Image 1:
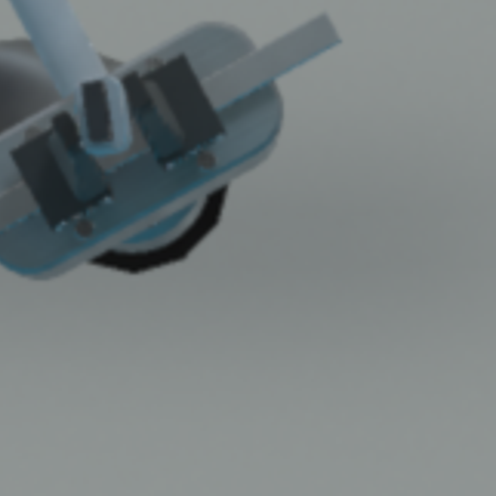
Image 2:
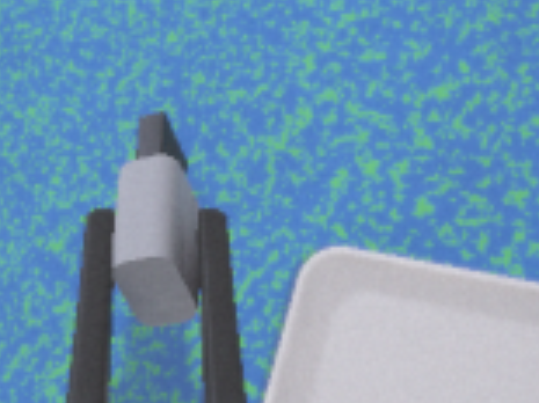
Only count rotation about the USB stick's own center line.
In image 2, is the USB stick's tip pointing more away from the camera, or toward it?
Away

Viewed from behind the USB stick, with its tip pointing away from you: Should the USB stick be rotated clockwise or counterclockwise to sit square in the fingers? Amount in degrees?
20 degrees clockwise
